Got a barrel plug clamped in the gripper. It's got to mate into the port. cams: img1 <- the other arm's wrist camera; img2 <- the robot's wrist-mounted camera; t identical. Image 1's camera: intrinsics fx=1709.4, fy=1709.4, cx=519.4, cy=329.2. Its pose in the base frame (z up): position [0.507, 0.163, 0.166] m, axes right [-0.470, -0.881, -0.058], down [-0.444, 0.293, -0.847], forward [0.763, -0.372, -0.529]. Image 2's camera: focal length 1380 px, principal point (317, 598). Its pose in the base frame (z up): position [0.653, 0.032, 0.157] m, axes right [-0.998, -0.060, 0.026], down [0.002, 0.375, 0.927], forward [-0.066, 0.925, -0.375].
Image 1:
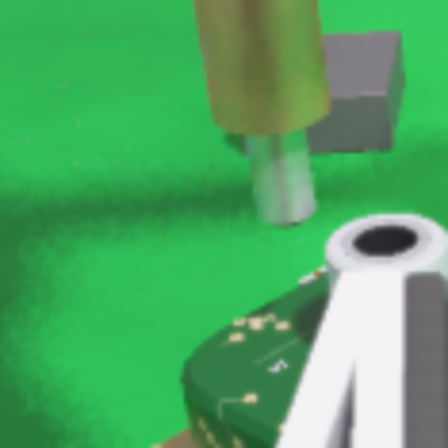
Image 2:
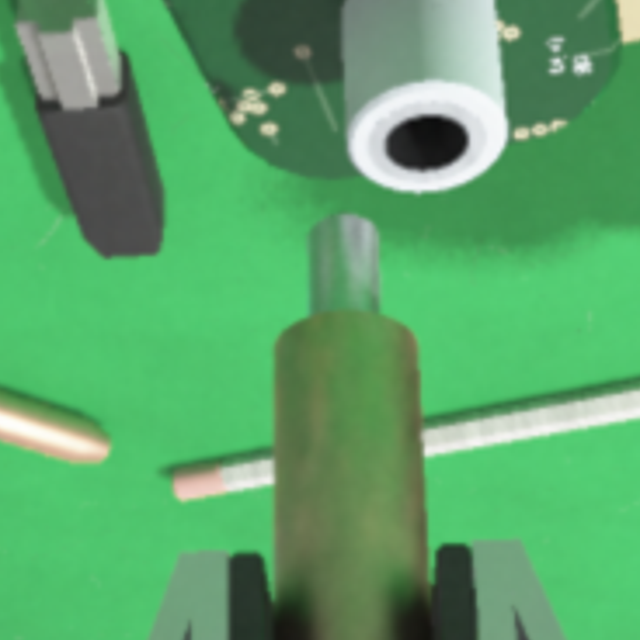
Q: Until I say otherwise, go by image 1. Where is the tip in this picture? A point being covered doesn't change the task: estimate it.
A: (287, 218)
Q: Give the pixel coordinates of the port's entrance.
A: (385, 241)
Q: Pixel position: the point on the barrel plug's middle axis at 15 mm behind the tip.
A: (265, 68)
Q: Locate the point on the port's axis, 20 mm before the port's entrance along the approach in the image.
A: (362, 40)
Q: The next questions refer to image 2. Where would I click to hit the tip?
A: (342, 229)
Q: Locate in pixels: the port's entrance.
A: (426, 143)
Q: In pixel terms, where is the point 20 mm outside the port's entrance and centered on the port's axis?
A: (443, 381)
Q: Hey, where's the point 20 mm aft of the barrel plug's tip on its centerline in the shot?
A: (348, 459)
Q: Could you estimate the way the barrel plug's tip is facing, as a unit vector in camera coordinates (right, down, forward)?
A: [-0.01, -0.93, 0.38]
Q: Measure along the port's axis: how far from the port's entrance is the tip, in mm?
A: 2.1 mm
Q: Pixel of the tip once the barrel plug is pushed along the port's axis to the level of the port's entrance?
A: (341, 206)
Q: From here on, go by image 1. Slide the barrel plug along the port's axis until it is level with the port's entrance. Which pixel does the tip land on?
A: (290, 238)
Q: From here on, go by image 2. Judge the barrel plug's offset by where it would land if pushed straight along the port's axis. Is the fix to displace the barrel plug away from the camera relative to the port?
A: No
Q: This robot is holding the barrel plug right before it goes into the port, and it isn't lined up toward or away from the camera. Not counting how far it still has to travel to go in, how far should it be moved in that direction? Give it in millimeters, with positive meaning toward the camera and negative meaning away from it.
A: +6.5 mm
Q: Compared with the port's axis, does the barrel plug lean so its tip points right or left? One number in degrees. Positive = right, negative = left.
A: 1
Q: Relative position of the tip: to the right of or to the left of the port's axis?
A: left
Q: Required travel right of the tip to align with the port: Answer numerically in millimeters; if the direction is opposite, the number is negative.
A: 6.6
